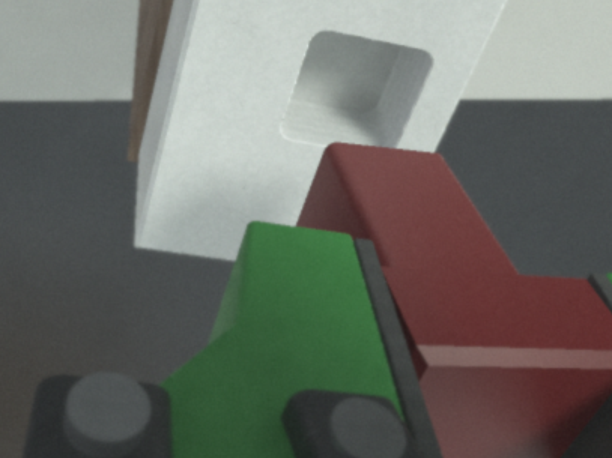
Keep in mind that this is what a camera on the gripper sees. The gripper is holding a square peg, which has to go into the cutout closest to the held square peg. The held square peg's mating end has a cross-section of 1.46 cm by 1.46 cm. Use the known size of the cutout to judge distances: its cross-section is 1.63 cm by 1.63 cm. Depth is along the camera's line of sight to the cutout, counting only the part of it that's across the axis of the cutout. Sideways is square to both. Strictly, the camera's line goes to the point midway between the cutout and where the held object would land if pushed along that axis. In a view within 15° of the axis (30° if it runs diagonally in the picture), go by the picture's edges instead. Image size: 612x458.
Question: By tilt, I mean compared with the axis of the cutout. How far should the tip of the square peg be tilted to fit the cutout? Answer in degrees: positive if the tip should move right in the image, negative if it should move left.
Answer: +5°

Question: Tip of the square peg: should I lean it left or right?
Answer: Right.

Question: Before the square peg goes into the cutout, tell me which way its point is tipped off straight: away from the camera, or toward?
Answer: Toward

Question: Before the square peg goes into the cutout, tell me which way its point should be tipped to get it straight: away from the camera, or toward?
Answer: Away

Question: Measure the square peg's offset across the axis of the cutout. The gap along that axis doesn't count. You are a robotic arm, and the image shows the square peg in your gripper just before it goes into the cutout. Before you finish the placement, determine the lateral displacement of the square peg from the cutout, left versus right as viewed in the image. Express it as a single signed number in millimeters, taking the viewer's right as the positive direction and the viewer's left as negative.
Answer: -2.9 mm

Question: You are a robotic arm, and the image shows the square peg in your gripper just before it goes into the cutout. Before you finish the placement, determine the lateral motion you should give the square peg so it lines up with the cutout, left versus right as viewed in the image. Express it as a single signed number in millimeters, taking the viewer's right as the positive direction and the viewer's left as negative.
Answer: +2.9 mm

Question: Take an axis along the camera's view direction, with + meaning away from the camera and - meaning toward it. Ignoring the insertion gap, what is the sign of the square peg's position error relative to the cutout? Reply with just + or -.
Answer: +

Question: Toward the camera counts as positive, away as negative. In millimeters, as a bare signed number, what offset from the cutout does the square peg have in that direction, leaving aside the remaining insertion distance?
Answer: -3.7

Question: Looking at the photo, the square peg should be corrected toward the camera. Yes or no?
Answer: Yes
